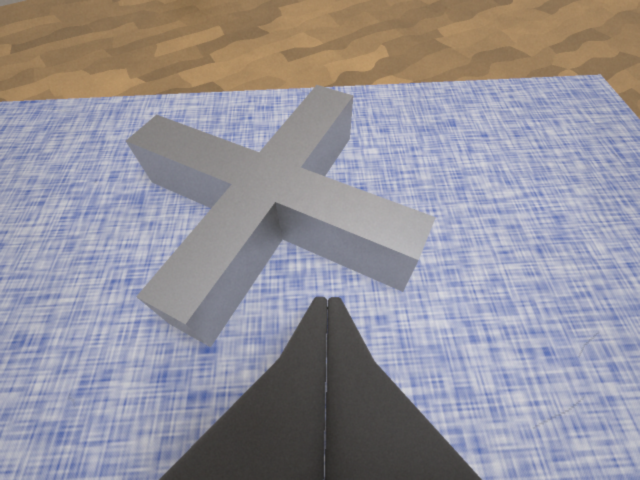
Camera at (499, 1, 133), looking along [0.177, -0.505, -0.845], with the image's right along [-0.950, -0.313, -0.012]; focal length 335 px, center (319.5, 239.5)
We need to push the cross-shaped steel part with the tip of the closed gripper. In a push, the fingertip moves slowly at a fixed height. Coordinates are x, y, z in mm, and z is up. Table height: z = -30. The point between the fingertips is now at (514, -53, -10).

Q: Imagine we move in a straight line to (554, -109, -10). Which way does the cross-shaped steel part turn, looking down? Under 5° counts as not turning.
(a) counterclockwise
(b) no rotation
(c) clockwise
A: a

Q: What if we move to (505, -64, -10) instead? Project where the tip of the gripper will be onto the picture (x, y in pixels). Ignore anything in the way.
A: (353, 289)

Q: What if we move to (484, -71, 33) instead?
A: (427, 238)
